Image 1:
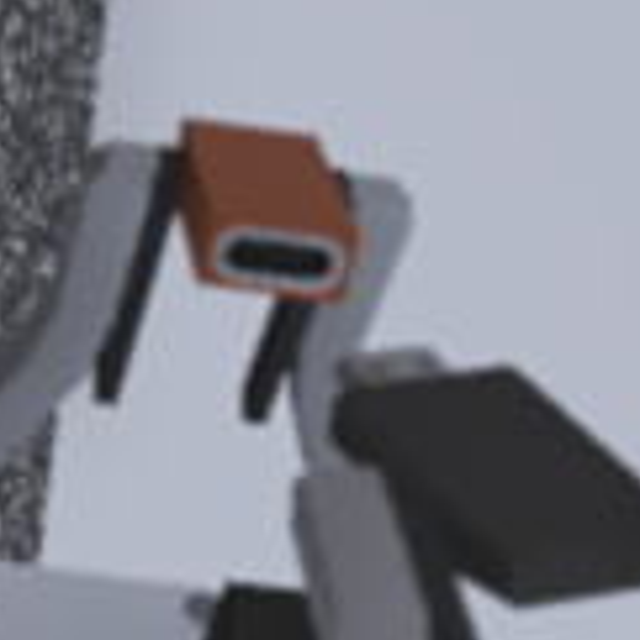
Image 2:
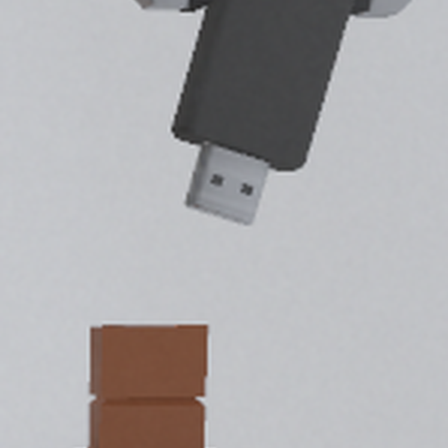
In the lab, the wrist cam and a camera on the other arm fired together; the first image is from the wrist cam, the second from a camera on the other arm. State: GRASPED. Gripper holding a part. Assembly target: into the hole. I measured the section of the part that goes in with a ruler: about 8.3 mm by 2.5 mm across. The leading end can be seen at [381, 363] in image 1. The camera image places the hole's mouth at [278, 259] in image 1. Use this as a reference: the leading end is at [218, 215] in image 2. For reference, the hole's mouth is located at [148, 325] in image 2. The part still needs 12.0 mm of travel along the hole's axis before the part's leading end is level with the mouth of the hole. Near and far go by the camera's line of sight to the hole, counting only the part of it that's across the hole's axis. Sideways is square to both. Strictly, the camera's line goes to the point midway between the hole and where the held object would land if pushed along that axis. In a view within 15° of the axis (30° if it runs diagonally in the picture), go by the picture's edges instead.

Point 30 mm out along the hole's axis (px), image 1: [339, 428]
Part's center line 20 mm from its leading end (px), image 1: [507, 487]
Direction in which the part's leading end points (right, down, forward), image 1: [-0.29, -0.48, 0.83]
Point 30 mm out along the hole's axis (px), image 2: [156, 51]
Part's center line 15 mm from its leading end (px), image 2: [257, 80]
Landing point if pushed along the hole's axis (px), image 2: [214, 325]
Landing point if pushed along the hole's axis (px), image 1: [355, 299]
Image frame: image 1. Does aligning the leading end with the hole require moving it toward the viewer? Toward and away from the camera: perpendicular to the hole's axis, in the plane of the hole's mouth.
Yes
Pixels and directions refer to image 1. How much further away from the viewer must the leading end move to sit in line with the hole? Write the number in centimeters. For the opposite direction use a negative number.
-0.6
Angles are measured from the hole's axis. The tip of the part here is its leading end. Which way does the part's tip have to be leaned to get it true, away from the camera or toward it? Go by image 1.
Away
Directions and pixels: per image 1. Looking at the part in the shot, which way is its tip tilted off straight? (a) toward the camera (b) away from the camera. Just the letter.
a
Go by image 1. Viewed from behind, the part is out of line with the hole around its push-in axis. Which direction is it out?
Counterclockwise
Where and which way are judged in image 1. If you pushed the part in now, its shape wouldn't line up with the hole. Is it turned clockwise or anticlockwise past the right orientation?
It's turned anticlockwise past it.
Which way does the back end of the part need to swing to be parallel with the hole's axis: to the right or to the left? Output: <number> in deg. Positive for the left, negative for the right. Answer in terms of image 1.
13
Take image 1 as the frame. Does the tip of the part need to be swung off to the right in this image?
Yes.
